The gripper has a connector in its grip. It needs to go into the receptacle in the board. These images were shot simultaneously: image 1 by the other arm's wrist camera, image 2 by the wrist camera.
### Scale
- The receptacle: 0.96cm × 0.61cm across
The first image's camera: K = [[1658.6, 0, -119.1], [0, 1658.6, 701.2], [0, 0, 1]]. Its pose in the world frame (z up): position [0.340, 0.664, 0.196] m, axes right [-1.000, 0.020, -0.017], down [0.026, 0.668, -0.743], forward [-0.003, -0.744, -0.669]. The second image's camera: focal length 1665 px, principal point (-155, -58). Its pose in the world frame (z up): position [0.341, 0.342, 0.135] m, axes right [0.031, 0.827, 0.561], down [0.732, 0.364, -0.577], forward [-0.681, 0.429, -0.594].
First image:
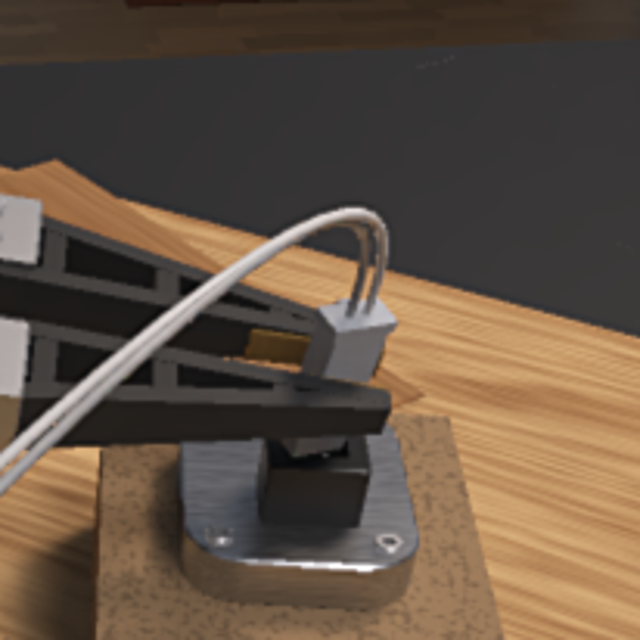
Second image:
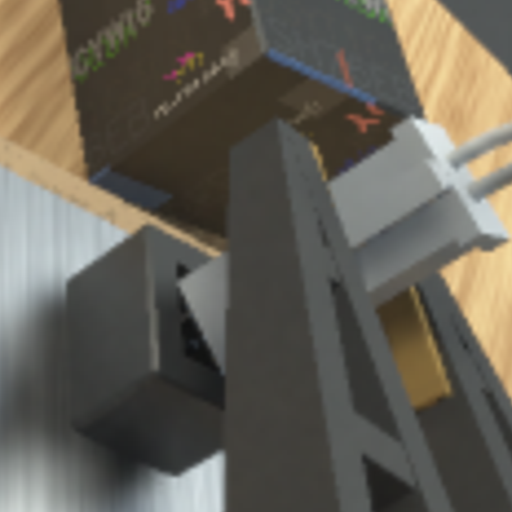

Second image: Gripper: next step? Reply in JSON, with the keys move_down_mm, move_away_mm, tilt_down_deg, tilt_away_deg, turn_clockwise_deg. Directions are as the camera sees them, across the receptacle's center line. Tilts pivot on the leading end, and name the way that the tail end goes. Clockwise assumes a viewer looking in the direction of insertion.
{"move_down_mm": -1.2, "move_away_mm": 1.0, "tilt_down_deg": 0, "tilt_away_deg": -11, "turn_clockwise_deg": 27}
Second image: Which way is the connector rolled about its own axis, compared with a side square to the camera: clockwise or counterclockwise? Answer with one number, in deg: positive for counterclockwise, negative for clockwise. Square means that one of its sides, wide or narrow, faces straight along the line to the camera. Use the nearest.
-17
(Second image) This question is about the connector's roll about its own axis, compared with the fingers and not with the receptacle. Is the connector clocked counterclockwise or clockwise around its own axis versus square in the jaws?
counterclockwise
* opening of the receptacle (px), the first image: (317, 446)
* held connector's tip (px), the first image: (308, 442)
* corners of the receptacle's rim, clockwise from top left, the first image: (285, 434), (346, 437), (350, 458), (288, 455)
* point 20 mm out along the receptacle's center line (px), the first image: (338, 334)
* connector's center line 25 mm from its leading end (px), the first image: (357, 314)
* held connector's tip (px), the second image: (215, 333)
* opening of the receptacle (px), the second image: (206, 321)
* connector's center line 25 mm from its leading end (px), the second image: (460, 178)
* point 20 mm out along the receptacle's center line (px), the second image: (381, 209)
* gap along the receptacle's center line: 0.8 mm
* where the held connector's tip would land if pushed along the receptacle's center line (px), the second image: (208, 336)
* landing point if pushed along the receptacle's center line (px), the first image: (307, 446)
